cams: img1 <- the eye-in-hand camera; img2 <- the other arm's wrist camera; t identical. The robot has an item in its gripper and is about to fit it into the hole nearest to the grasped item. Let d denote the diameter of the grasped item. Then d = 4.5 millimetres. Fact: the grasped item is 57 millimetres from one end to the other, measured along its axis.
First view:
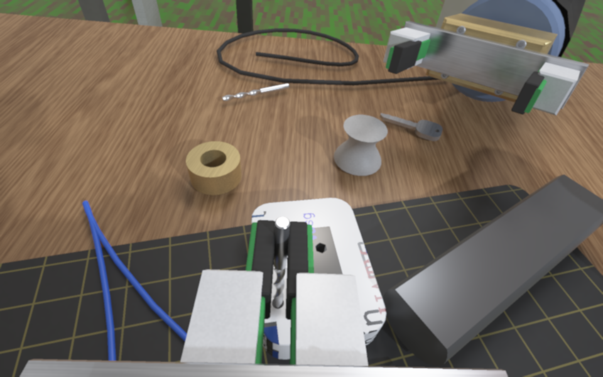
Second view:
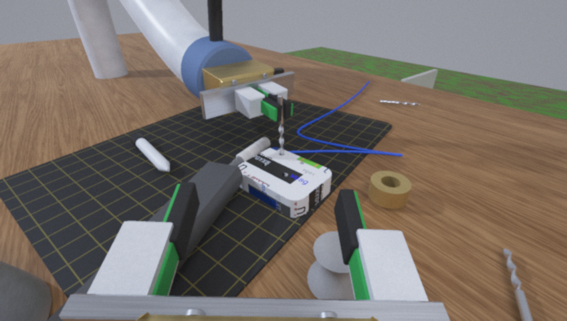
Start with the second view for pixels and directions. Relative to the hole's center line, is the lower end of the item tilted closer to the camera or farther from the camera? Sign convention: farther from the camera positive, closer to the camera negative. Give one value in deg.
0

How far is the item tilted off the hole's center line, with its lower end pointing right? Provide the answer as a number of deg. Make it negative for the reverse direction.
0

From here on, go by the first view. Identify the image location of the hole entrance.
(277, 302)

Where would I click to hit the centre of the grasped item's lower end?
(277, 302)

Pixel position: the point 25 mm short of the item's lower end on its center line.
(279, 273)

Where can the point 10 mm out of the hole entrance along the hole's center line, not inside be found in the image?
(278, 292)

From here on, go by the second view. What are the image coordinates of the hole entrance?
(281, 154)

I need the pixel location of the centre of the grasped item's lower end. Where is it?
(281, 153)

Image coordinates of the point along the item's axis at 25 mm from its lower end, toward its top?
(281, 130)

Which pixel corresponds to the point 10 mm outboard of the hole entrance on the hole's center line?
(281, 144)

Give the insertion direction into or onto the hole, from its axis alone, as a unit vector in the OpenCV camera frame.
[0.02, 0.85, 0.53]

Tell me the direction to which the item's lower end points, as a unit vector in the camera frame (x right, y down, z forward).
[0.02, 0.84, 0.54]

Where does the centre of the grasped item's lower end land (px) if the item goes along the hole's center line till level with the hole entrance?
(281, 154)

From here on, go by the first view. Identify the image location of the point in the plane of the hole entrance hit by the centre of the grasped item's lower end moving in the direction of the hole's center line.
(277, 302)
